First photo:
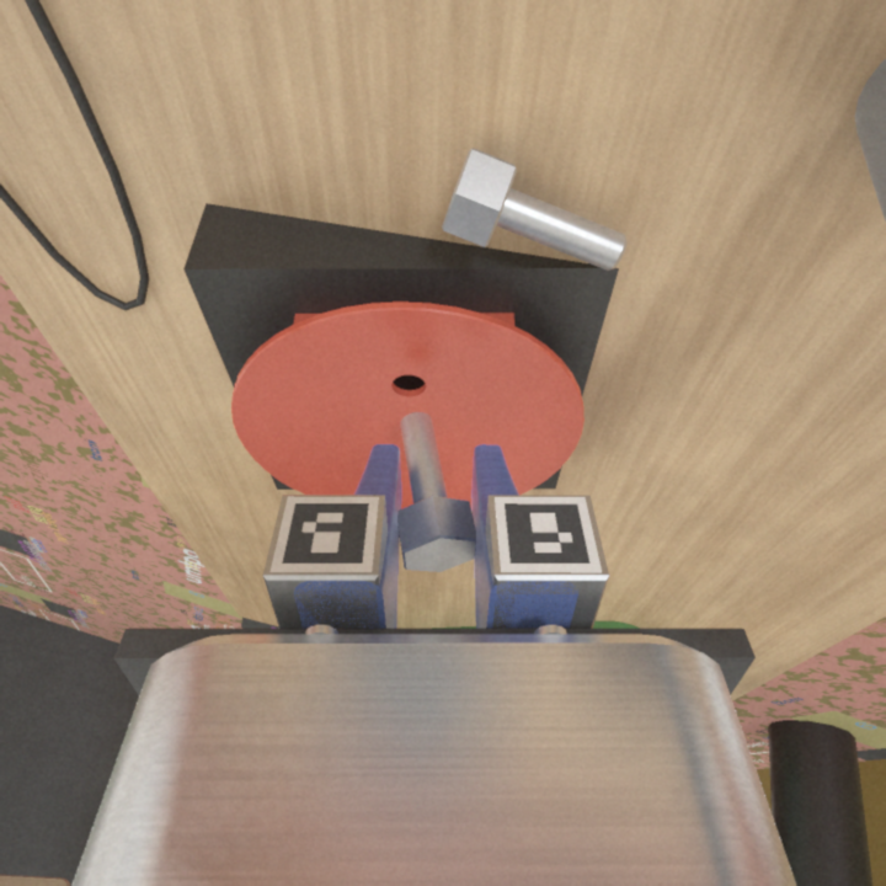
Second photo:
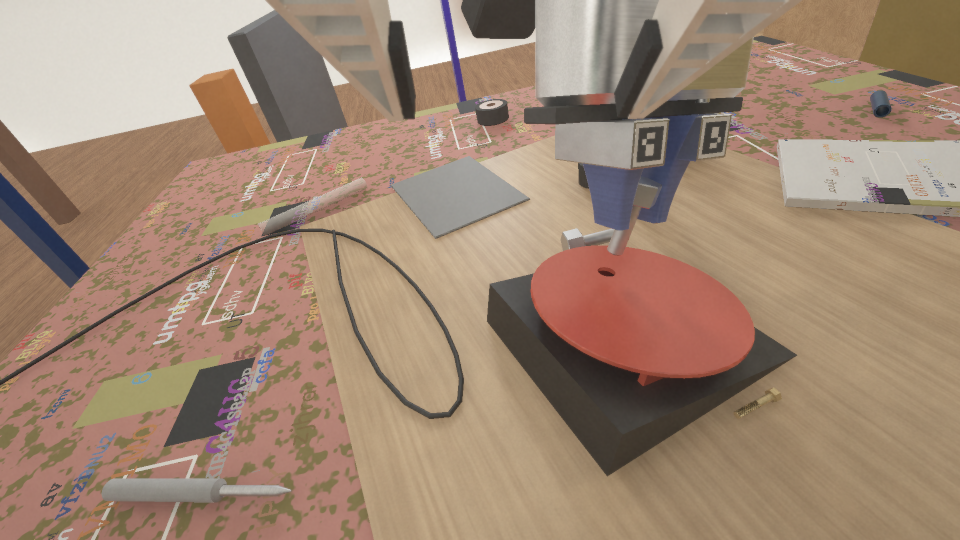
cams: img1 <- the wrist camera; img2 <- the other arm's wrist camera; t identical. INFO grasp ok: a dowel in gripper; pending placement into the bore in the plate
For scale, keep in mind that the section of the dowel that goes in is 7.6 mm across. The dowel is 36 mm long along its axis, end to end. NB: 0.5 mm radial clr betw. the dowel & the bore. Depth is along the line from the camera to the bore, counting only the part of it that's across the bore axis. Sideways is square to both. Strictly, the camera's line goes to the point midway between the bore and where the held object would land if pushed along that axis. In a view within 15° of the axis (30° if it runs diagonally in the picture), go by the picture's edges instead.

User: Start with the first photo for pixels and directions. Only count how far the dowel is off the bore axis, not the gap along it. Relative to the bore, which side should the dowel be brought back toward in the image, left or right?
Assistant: Left
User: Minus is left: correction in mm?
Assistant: -1.9 mm
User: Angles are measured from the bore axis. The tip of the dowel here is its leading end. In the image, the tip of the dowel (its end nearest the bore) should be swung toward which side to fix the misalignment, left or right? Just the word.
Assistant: right
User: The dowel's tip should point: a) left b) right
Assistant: b
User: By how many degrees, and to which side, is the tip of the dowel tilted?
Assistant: 10° to the left
